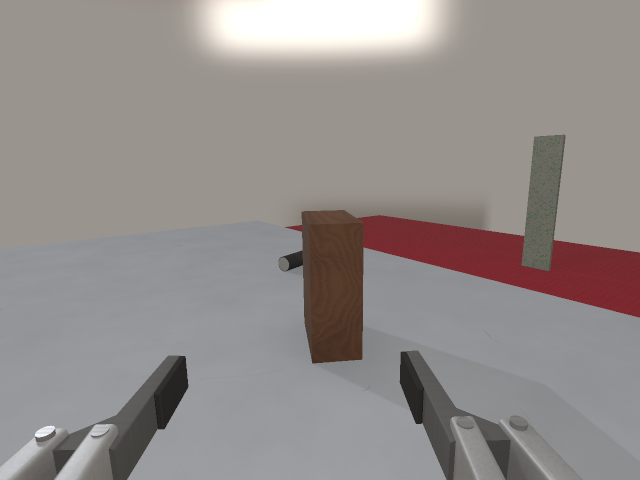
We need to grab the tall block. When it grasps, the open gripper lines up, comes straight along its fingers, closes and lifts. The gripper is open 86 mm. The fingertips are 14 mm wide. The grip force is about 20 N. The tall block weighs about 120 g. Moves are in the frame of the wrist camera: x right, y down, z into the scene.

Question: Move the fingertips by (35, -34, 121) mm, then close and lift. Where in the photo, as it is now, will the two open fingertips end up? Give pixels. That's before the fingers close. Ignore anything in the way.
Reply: (295, 265) and (412, 263)

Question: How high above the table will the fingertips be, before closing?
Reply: 54 mm

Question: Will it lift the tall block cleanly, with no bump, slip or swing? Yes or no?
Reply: Yes

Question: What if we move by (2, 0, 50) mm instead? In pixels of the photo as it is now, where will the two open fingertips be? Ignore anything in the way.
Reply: (223, 338) and (382, 334)
